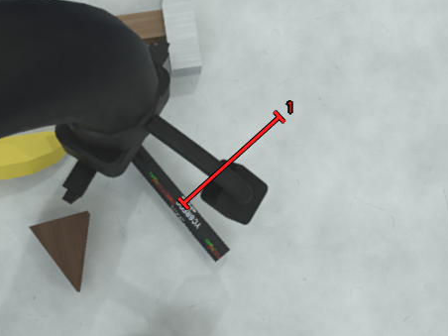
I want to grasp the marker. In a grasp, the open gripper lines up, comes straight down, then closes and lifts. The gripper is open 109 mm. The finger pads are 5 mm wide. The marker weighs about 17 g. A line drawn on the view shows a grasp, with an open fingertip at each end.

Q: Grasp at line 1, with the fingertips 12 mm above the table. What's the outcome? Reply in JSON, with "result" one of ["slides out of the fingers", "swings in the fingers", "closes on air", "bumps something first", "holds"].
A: {"result": "bumps something first"}
